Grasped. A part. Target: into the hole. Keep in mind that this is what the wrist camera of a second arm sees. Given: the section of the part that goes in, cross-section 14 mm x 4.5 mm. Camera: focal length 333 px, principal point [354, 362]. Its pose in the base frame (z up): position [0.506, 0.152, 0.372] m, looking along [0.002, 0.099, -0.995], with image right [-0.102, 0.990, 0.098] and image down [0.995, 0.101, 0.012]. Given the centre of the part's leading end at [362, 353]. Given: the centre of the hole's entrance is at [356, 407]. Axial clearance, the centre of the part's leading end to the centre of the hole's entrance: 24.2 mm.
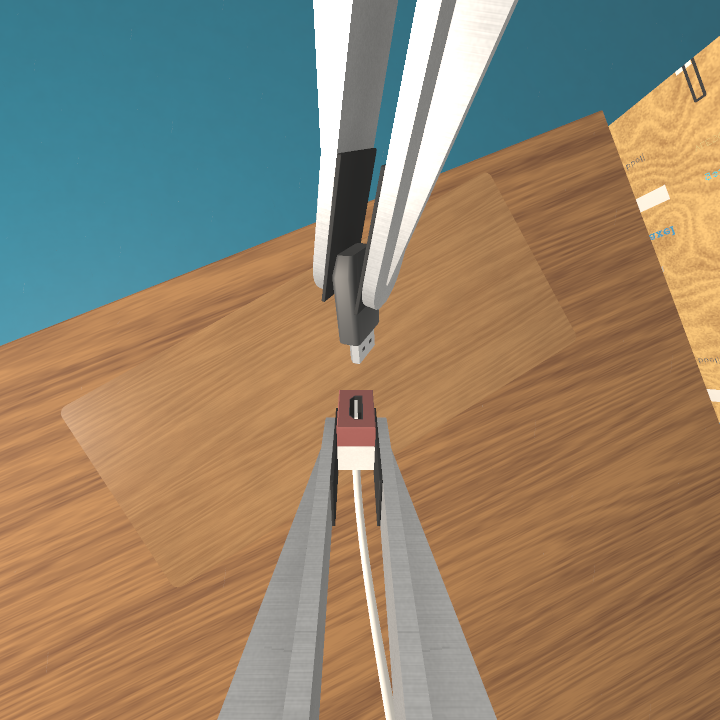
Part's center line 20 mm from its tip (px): [358, 303]
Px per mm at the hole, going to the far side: 1.6
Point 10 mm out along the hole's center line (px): [356, 387]
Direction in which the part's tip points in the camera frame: [0.08, 0.83, 0.55]
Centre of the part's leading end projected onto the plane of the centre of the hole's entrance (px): [361, 404]
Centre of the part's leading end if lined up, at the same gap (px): [356, 355]
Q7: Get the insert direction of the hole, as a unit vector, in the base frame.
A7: [0.85, 0.14, -0.51]
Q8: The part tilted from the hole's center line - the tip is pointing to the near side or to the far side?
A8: Far side
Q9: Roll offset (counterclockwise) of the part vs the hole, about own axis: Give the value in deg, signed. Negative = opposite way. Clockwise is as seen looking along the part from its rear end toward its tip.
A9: -25
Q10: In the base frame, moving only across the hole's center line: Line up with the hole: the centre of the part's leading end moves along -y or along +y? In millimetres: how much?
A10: 2.3 mm -y
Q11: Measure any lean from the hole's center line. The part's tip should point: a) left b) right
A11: a
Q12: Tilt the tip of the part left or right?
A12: Left
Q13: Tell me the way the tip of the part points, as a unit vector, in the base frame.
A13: [0.82, 0.21, -0.53]
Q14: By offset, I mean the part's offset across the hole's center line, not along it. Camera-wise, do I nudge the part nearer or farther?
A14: nearer
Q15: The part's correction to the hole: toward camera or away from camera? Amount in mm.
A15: Toward camera, 1.7 mm.
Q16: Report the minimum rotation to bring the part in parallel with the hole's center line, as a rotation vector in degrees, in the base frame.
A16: [-2, -1, -4]
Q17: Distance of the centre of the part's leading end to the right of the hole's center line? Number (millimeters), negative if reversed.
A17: 2.2
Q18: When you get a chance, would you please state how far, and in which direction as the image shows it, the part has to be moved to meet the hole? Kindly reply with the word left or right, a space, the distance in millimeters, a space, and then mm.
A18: left 2.2 mm
